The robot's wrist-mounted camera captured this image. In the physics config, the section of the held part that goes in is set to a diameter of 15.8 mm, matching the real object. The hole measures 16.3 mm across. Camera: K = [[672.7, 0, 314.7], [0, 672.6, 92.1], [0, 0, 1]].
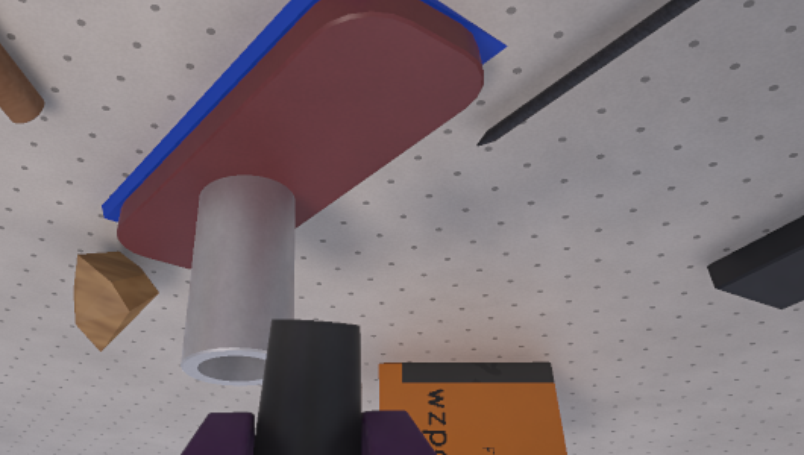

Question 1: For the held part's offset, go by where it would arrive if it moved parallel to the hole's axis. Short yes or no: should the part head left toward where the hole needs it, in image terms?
Yes

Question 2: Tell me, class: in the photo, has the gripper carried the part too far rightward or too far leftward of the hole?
It has carried it too far rightward.

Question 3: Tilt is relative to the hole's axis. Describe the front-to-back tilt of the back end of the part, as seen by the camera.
Leaning away from the camera

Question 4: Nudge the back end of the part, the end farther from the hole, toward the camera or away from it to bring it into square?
Toward the camera

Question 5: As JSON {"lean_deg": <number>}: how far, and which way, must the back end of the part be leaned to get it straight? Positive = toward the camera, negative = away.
{"lean_deg": 18.3}

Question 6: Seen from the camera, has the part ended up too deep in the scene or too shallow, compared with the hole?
Too shallow

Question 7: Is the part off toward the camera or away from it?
toward

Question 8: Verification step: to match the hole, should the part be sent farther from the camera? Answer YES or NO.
YES

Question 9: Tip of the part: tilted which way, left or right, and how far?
3.5° to the right

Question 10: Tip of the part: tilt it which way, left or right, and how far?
3.5° to the left

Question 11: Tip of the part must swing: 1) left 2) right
1
